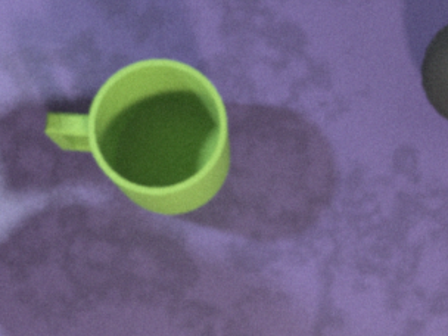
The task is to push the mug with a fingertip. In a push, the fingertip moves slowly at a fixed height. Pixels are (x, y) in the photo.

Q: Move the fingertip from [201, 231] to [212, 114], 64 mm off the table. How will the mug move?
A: It slides, and turns counterclockwise by about 40° (seen from above).
